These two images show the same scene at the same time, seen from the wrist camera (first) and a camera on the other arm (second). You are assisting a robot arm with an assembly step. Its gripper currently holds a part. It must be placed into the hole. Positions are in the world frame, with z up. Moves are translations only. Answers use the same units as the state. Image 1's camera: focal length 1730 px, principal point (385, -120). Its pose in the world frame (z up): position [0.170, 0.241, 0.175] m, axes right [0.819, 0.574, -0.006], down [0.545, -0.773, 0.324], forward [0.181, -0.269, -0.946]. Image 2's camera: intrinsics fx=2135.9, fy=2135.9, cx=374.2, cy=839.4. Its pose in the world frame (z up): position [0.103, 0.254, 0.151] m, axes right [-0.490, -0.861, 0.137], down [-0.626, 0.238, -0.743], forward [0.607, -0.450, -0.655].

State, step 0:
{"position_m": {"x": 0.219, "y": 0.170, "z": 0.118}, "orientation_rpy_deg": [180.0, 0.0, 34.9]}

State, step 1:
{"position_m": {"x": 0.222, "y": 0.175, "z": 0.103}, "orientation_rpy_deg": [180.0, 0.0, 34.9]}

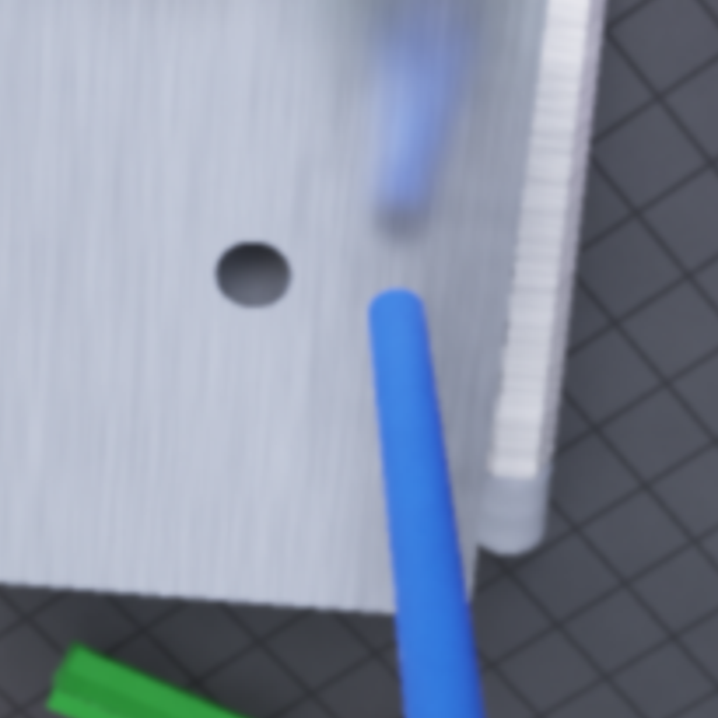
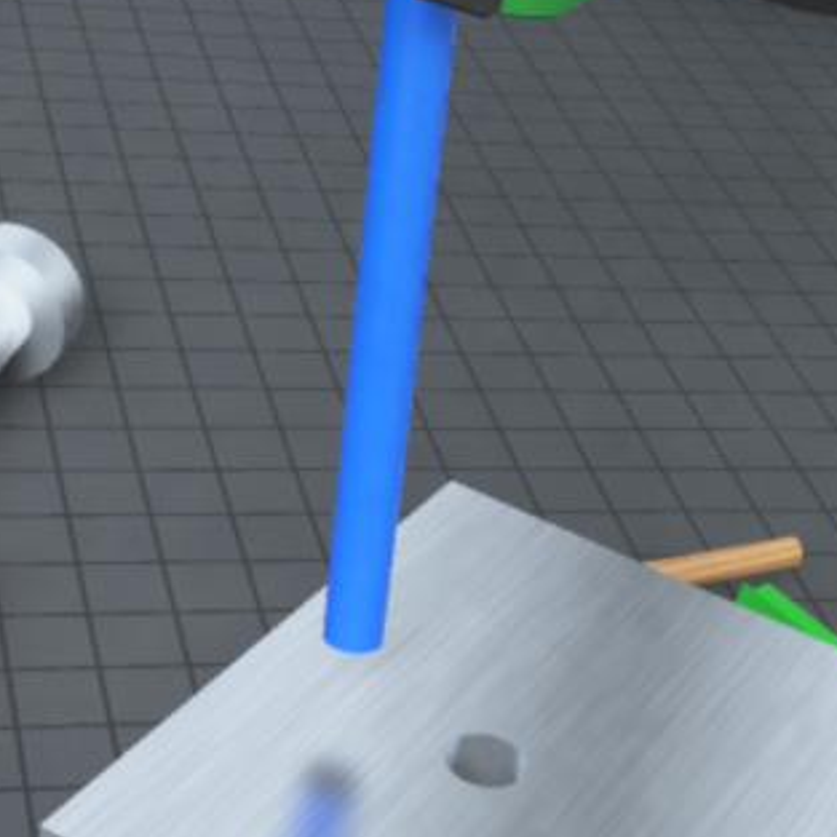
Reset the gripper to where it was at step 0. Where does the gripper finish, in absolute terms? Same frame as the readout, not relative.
{"x": 0.219, "y": 0.170, "z": 0.118}

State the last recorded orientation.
[180.0, 0.0, 34.9]

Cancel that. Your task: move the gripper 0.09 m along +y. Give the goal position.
{"x": 0.222, "y": 0.265, "z": 0.103}

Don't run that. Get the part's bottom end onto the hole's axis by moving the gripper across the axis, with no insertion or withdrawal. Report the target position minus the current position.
{"x": -0.010, "y": -0.008, "z": 0.000}
